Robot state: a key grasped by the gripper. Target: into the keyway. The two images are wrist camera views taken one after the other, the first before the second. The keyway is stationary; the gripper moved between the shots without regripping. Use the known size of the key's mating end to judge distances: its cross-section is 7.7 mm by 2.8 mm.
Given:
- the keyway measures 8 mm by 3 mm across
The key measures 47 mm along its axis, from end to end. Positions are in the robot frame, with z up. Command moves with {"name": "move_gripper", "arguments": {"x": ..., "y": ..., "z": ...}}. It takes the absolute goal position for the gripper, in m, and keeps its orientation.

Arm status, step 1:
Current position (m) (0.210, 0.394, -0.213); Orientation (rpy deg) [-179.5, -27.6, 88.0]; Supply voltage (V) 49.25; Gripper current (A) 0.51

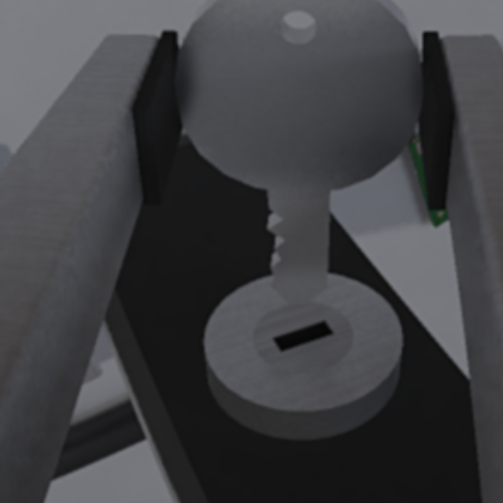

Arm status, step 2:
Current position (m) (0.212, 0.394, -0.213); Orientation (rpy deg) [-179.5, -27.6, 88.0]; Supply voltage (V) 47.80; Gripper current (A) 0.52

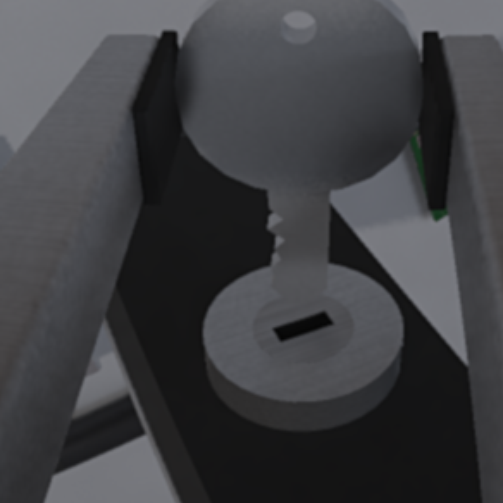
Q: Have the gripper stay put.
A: {"name": "move_gripper", "arguments": {"x": 0.212, "y": 0.394, "z": -0.213}}
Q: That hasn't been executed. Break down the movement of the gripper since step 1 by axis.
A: (0.002, 0.000, 0.000)
